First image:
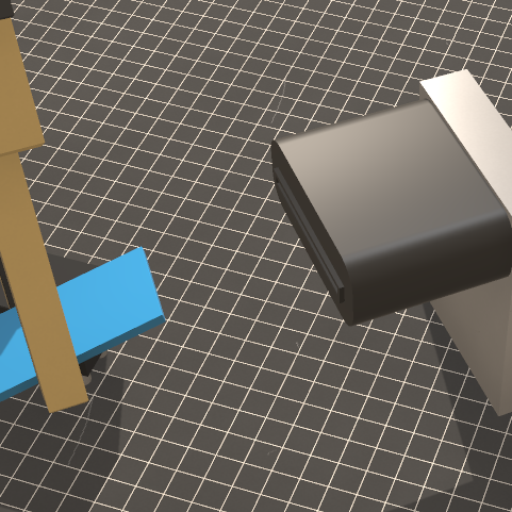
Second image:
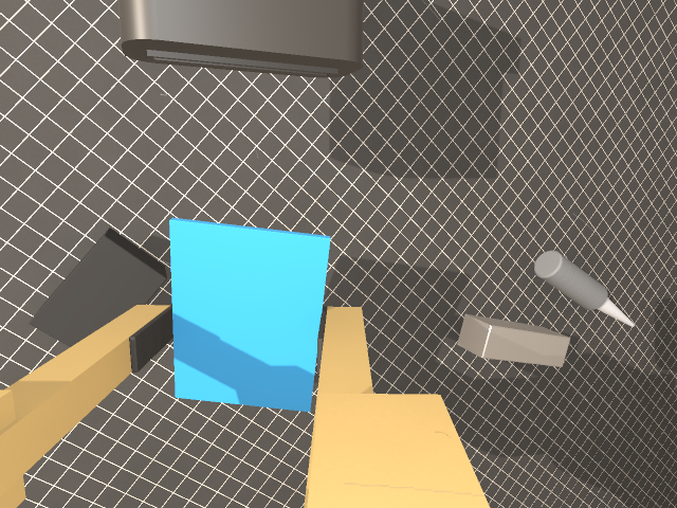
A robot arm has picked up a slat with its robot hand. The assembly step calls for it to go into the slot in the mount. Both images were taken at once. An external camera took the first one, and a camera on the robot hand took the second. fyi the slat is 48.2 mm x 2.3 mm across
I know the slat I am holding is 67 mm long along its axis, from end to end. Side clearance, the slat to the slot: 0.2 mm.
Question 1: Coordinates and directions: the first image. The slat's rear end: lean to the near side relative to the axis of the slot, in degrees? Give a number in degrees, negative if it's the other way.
-11
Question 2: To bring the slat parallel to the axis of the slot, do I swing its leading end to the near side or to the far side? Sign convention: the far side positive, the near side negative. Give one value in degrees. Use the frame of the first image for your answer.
11
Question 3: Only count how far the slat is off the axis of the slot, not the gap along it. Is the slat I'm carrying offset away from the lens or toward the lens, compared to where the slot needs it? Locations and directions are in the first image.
It's offset away from the lens.
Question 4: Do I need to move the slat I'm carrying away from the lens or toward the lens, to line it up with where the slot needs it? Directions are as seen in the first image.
I need to move it toward the lens.
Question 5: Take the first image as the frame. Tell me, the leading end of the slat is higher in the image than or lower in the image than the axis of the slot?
Lower
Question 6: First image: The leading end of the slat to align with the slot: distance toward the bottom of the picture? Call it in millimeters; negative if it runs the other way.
-0.8
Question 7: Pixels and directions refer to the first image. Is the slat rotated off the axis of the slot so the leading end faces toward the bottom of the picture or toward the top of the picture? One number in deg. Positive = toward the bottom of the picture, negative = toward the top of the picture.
-9
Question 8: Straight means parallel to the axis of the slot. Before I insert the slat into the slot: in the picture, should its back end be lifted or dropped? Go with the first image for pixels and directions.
Lifted
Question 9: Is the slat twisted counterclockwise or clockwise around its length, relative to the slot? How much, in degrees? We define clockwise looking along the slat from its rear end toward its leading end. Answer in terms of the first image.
Counterclockwise, 23°
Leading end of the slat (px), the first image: [153, 281]
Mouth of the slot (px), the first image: [305, 233]
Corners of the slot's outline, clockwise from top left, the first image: [275, 176], [337, 288], [337, 294], [276, 183]
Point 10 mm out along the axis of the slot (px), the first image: [272, 243]
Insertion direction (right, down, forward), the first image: [0.91, -0.29, 0.29]
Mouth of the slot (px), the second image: [247, 67]
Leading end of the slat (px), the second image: [251, 228]
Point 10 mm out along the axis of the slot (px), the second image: [248, 105]
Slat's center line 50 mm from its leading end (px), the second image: [245, 363]
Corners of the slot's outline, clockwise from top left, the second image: [154, 58], [330, 74], [326, 76], [154, 60]
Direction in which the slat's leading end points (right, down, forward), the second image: [0.12, -0.91, -0.40]
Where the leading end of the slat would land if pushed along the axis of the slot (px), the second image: [246, 68]
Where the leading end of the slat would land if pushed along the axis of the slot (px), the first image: [305, 236]
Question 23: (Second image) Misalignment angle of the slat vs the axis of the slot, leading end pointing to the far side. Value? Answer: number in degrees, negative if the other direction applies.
-14
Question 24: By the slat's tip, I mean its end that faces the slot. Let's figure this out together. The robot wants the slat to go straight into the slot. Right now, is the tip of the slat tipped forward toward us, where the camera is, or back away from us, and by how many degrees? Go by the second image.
Forward toward us, 14 degrees.
